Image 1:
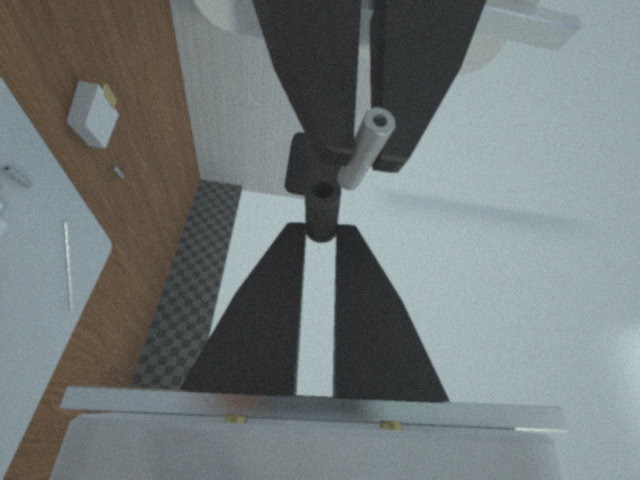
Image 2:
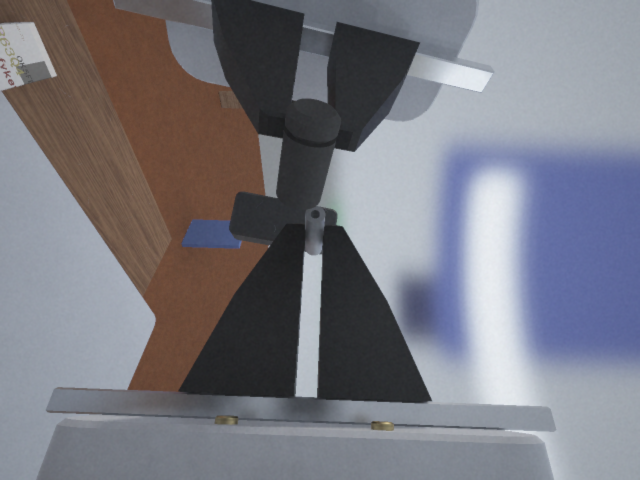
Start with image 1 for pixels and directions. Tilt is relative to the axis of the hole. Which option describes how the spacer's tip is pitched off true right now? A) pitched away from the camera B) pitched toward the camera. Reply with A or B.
A
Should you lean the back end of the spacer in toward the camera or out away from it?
away
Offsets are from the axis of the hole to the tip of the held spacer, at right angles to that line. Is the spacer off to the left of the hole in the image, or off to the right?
It's off to the right.
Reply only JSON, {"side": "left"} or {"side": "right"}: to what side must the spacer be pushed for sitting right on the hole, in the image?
{"side": "left"}
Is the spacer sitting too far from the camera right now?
No
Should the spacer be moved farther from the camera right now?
Yes
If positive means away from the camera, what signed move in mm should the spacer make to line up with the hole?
+7.6 mm
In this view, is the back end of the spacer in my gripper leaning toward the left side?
No
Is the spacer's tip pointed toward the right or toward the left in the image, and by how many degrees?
Toward the left, 10°
